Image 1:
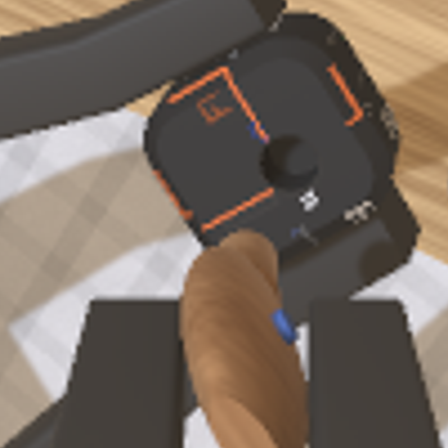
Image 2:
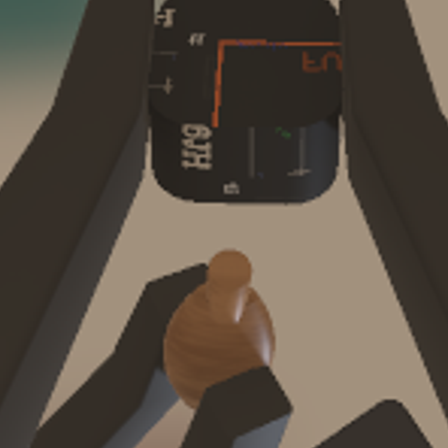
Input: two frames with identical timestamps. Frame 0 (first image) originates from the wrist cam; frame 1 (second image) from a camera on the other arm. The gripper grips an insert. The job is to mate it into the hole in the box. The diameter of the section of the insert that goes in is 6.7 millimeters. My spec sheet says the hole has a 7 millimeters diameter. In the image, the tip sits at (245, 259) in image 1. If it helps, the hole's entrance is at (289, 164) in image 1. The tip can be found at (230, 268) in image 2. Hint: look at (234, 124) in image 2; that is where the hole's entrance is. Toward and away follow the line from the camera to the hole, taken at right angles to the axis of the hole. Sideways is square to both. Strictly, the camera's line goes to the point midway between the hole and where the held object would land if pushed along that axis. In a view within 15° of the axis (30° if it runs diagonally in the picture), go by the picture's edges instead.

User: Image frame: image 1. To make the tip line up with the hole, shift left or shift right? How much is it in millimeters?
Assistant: Right, 0.5 mm
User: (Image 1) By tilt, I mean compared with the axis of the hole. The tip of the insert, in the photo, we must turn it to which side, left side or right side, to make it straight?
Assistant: right
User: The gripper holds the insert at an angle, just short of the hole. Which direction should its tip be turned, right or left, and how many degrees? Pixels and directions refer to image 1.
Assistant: Right, 8.0 degrees
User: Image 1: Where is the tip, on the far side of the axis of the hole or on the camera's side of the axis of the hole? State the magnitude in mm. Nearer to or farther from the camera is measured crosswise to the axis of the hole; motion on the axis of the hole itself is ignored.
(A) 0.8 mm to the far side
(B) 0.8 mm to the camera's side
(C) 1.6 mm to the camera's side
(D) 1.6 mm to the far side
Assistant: D
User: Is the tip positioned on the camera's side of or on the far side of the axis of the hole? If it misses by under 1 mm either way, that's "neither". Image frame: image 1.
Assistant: Far side
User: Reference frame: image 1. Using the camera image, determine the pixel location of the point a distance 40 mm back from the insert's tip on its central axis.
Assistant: (245, 433)
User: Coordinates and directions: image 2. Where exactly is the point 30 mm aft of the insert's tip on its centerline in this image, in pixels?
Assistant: (216, 367)
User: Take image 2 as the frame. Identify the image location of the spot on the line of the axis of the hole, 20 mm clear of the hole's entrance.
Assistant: (234, 220)
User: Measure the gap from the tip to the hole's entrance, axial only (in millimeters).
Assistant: 28.9 mm
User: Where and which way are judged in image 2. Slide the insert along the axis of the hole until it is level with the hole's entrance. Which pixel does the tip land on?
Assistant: (229, 132)
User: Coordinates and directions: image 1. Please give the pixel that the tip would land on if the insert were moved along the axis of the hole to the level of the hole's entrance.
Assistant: (280, 175)
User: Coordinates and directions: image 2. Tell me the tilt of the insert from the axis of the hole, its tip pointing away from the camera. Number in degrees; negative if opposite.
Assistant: -6.9
